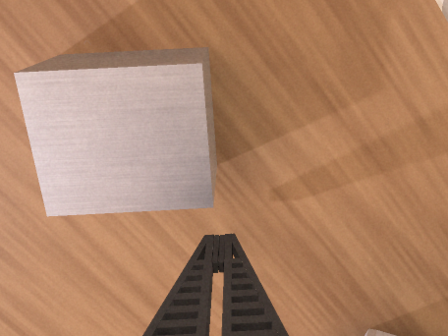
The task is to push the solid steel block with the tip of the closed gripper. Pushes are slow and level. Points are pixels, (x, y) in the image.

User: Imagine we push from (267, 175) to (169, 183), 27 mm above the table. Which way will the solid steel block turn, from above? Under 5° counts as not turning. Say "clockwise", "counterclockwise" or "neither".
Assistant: clockwise

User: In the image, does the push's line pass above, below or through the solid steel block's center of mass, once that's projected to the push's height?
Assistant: Below it
